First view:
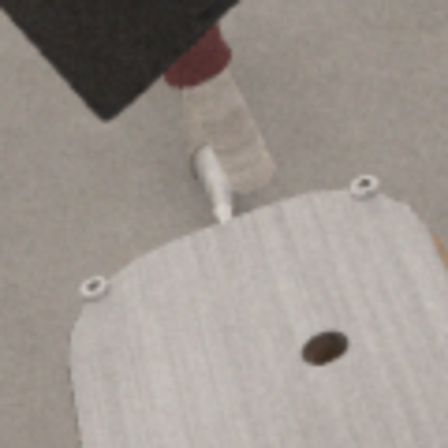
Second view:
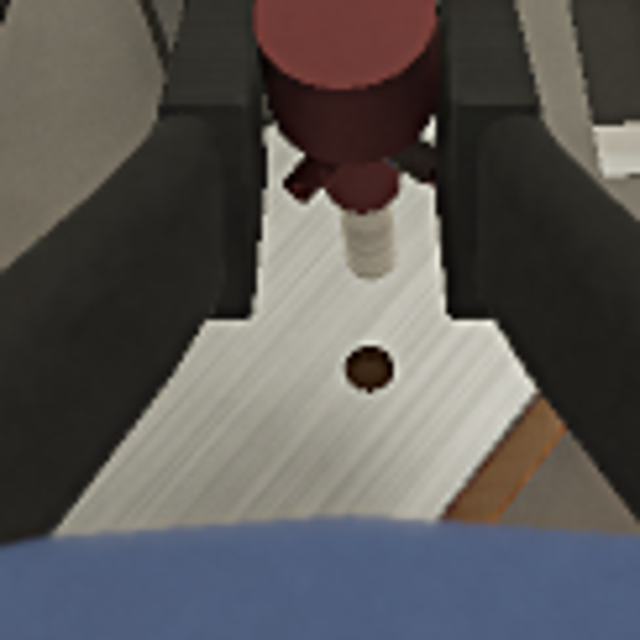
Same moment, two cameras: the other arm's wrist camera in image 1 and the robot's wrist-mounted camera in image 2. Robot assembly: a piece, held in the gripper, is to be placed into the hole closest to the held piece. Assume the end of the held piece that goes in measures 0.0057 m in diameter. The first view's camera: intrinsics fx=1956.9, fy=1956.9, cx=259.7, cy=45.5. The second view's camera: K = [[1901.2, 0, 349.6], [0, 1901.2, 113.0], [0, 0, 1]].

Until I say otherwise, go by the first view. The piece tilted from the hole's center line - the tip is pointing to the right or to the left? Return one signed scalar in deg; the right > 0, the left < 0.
4

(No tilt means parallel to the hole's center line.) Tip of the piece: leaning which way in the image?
Right

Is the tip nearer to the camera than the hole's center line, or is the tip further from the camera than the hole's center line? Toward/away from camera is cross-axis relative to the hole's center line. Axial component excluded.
Further

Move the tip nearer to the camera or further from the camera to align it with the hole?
Nearer
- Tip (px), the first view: (251, 176)
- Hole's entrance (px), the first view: (325, 348)
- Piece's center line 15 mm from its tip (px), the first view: (201, 73)
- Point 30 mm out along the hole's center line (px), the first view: (248, 150)
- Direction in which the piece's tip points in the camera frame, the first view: [0.36, 0.78, 0.50]
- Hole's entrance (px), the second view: (369, 368)
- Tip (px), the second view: (371, 258)
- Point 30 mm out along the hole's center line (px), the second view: (371, 250)
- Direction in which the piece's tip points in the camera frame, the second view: [0.06, 0.55, 0.83]
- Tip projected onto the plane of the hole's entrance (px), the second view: (369, 359)
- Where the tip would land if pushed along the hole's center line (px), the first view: (317, 345)

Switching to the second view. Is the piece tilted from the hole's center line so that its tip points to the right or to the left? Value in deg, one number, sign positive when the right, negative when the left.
4

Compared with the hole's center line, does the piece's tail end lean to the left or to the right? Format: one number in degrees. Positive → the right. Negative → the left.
-4
